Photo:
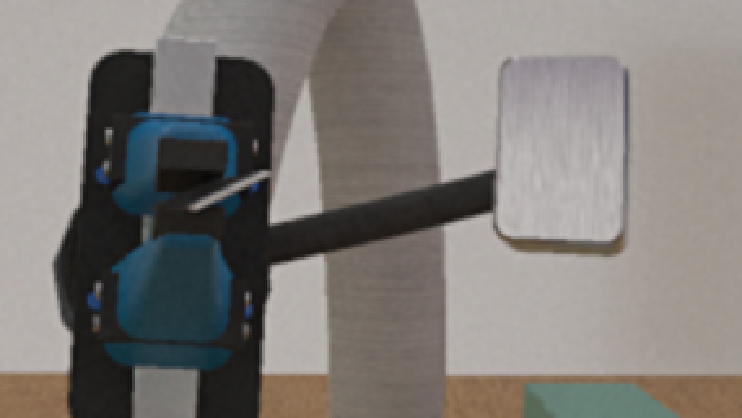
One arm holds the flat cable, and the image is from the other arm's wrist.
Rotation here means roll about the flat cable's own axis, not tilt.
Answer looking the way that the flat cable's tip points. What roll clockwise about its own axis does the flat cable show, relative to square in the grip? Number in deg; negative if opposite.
30
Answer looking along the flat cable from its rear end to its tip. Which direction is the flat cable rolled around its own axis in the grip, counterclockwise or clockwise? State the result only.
Clockwise
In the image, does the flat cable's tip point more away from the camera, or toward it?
Toward
